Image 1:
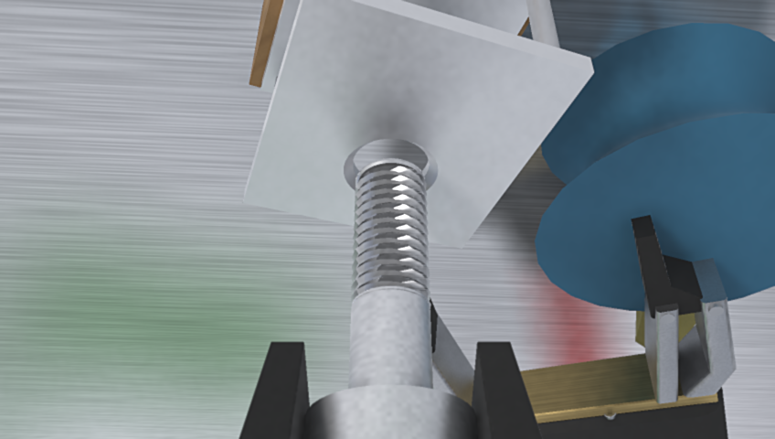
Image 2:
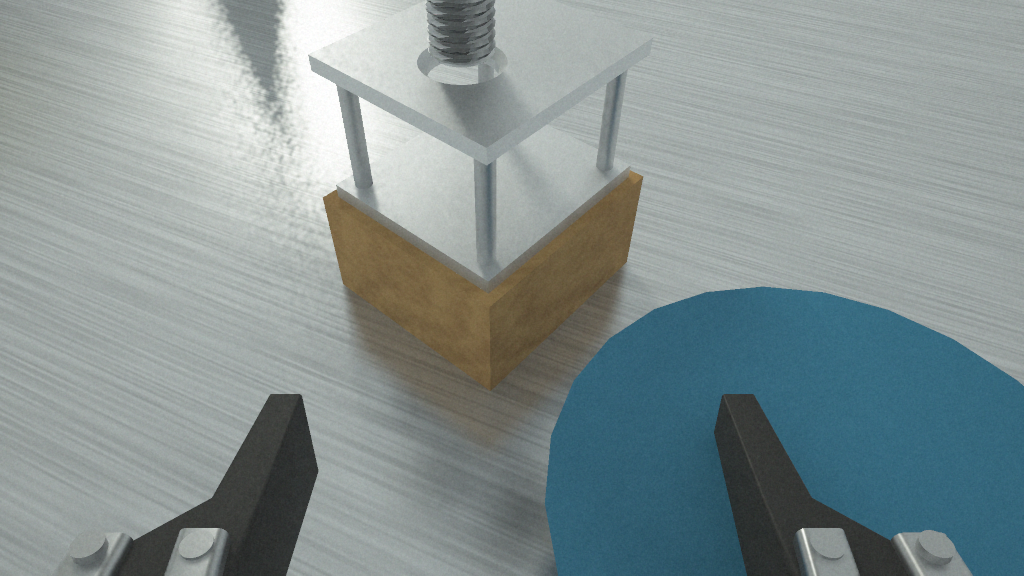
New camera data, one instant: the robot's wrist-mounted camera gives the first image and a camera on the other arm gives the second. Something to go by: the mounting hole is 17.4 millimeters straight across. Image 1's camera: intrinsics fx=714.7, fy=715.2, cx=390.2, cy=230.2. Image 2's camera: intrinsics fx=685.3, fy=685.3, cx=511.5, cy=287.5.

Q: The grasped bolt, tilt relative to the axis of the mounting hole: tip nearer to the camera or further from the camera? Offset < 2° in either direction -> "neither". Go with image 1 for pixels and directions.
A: neither
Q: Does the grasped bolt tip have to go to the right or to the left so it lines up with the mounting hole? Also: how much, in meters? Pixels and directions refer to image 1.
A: 0.0000 m
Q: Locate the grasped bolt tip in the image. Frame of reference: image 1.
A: (390, 180)
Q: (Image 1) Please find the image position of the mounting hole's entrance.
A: (390, 171)
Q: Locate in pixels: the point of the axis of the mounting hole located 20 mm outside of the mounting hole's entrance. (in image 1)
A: (390, 243)
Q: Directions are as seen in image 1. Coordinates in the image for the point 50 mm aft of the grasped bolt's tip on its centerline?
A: (390, 389)
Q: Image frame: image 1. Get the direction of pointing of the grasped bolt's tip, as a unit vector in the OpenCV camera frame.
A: [0.00, -0.81, 0.59]
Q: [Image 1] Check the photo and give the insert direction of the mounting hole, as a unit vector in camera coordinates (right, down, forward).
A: [0.00, -0.80, 0.60]
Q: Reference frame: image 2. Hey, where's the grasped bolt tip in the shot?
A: (462, 51)
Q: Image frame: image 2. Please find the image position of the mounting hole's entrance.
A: (462, 61)
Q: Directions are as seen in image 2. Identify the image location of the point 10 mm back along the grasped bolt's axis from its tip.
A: (460, 9)
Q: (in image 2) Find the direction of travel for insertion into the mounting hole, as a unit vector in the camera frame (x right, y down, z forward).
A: [-0.02, 0.68, 0.73]
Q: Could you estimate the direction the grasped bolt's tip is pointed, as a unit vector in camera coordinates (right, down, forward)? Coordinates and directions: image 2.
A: [-0.01, 0.68, 0.73]
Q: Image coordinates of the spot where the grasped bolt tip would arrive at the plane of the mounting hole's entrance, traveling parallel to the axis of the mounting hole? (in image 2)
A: (462, 61)
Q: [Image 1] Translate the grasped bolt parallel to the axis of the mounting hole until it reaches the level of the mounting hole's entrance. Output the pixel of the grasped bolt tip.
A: (390, 171)
